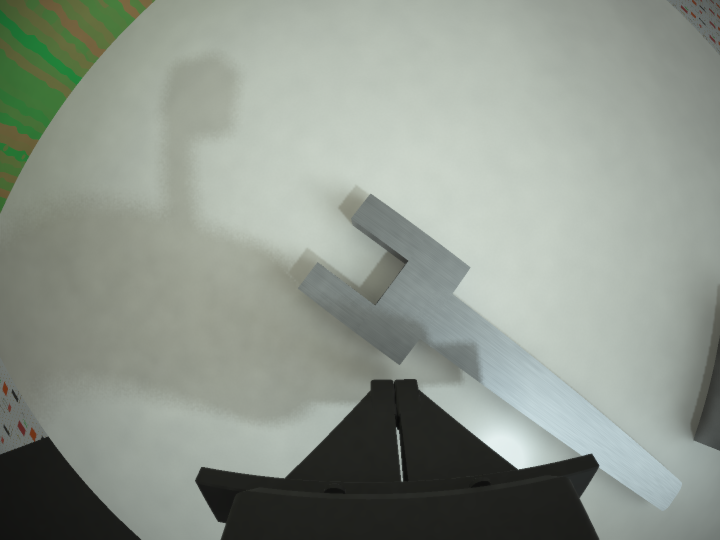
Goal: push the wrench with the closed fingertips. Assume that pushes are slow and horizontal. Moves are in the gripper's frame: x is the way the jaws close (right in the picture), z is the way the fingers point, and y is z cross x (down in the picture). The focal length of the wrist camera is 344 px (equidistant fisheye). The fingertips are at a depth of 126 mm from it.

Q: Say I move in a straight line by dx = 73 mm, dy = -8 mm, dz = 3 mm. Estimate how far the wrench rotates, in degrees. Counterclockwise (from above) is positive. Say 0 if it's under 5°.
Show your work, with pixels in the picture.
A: The push goes from (393, 387) to (563, 355).
In the picture, it goes mostly right.
The center of mass is at (546, 401).
The push's line passes above the center of mass.
Pushing right, above the center of mass, turns it clockwise.
Answer: -16
